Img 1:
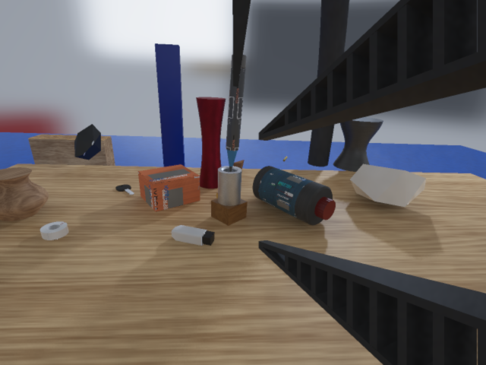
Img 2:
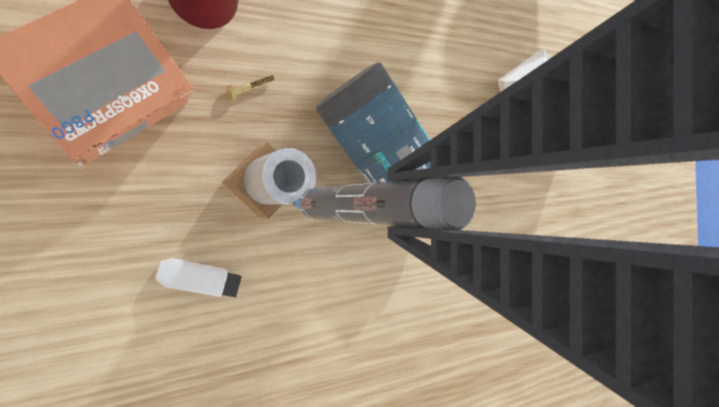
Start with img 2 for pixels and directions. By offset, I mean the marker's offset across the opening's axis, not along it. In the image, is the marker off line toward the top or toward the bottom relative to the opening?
Toward the bottom
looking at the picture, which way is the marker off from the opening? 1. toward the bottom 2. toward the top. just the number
1
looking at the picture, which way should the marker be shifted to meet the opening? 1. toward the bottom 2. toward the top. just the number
2
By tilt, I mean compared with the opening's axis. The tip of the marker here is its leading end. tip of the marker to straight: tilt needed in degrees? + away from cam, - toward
+3°
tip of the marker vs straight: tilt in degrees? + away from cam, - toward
-3°
